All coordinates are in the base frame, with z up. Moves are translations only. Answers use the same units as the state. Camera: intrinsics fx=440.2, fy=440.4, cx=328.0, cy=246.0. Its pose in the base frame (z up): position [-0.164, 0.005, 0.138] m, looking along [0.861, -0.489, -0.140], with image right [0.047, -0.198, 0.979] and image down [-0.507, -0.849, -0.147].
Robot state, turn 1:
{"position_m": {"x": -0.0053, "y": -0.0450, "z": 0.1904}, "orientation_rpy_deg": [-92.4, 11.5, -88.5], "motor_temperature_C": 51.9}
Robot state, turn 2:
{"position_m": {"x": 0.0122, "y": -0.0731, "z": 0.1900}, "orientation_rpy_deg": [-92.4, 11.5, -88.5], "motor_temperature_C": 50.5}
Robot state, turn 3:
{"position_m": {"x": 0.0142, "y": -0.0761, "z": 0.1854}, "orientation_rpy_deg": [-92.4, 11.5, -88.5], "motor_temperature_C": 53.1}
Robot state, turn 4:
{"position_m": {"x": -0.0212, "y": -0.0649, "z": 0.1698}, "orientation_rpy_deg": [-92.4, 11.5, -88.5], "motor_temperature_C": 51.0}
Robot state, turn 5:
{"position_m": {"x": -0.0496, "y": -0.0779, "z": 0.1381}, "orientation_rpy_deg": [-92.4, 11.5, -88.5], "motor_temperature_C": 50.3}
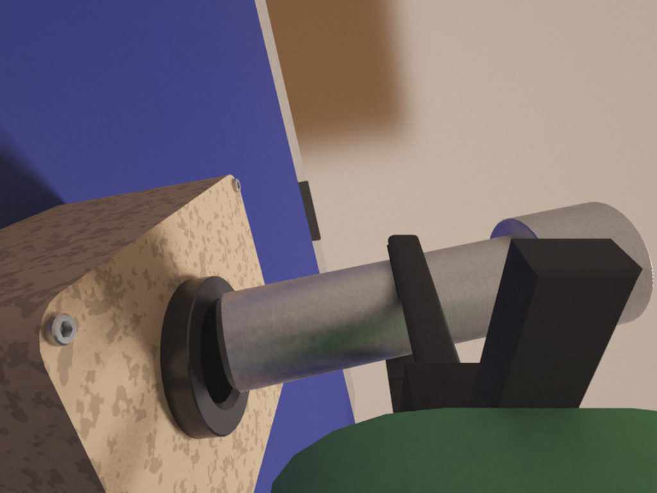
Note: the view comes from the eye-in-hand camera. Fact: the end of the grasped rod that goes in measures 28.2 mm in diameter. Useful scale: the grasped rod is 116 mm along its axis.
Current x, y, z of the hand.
{"x": -0.0496, "y": -0.0779, "z": 0.1381}
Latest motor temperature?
50.3 C
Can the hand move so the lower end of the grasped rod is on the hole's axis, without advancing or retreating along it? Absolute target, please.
{"x": -0.0469, "y": -0.0837, "z": 0.1381}
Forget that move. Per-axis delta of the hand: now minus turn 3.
{"x": -0.0638, "y": -0.0018, "z": -0.0473}
